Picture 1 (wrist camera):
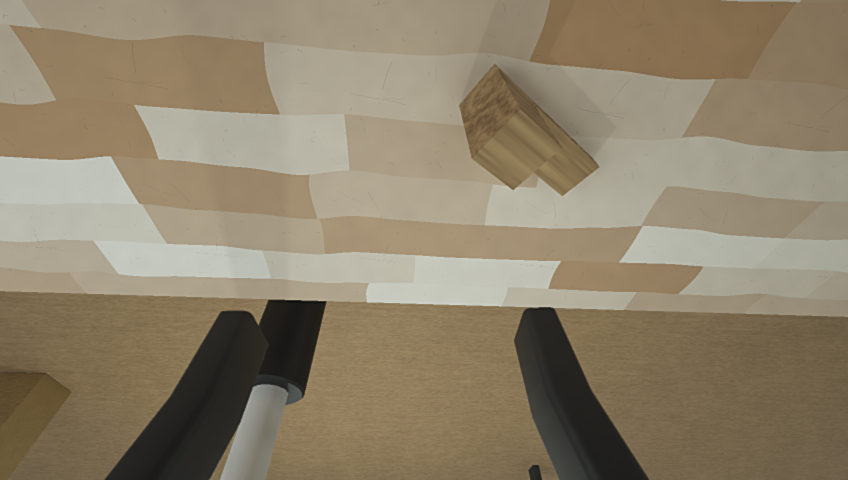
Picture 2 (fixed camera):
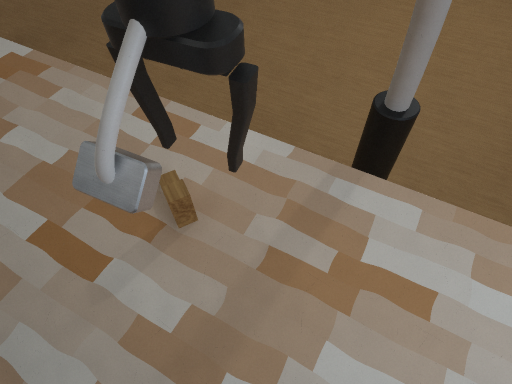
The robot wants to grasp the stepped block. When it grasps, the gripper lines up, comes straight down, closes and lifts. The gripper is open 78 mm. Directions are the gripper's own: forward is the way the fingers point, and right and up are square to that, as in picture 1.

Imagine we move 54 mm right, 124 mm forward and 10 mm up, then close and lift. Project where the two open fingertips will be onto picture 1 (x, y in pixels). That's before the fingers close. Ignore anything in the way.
(428, 123) and (569, 123)

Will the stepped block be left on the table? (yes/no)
no
